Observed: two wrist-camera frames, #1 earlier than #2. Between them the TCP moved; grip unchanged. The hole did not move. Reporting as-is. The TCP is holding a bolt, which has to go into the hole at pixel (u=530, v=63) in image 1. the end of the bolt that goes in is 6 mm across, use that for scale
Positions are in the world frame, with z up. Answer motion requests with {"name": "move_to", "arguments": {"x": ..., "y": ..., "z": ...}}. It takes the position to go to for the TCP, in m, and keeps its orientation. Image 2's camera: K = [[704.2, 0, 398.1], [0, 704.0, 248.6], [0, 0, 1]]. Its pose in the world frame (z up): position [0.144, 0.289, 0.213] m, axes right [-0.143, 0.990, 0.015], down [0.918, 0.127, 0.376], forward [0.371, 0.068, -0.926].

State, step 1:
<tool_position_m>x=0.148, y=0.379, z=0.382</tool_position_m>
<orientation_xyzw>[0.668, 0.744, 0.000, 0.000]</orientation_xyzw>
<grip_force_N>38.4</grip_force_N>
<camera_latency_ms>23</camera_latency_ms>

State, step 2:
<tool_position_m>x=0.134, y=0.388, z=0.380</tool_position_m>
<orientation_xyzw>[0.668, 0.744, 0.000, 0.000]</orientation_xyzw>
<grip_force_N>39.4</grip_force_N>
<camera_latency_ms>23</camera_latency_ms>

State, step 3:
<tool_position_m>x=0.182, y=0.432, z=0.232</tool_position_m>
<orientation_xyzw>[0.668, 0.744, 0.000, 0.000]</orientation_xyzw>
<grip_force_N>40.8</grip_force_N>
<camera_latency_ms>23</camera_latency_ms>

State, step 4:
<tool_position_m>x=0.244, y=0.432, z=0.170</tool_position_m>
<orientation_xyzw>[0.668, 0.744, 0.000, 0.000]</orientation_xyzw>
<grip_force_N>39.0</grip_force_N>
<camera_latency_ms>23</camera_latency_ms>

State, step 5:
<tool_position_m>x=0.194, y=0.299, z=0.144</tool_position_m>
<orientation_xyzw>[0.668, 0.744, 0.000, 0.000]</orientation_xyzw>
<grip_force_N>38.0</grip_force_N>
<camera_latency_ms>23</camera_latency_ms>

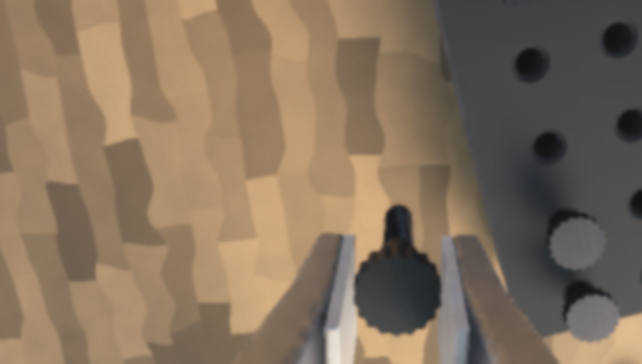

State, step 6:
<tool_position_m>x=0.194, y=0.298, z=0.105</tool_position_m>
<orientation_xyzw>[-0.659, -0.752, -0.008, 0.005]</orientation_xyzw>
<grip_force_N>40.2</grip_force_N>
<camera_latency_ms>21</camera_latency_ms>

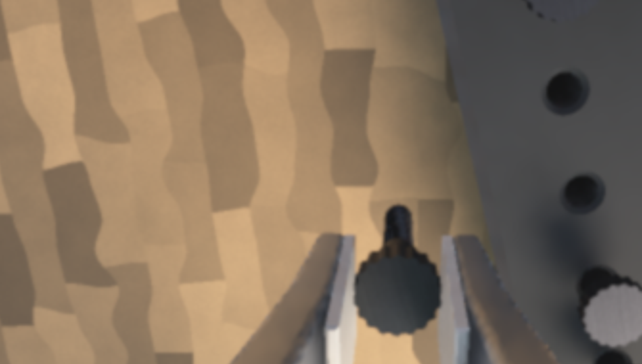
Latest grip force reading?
40.2 N
